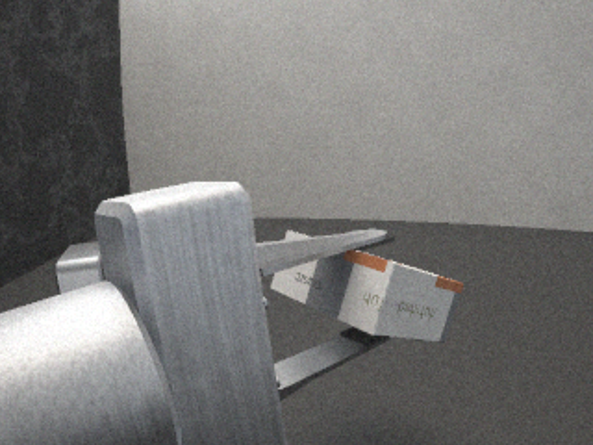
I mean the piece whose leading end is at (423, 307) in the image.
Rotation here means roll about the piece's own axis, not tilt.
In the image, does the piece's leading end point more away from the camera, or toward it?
toward
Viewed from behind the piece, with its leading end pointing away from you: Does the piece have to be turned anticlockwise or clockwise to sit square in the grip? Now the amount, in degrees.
clockwise, 24°
